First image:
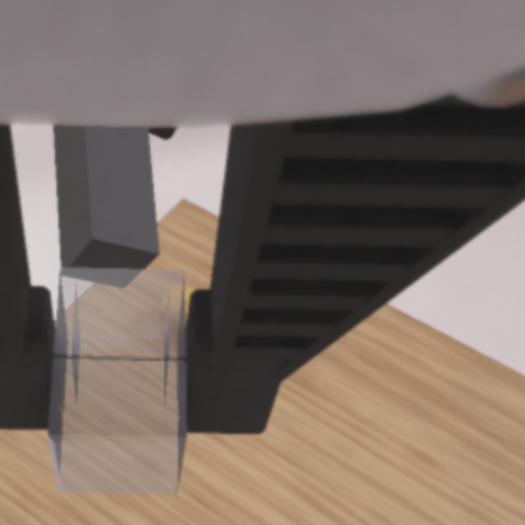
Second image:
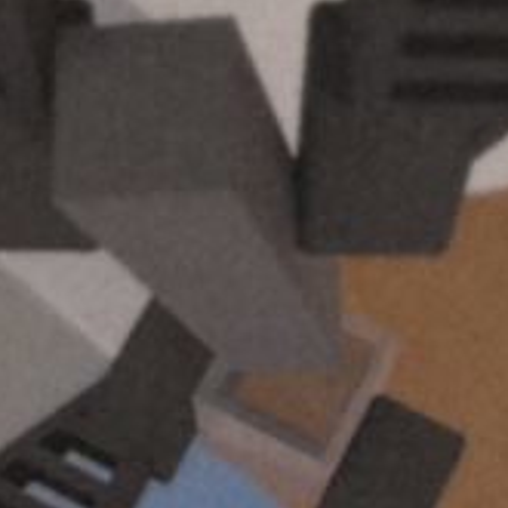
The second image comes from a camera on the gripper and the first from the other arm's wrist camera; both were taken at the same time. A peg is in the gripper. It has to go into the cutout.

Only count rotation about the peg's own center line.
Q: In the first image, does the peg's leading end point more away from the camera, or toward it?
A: toward
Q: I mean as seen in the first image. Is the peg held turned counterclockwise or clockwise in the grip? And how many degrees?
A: 1° clockwise
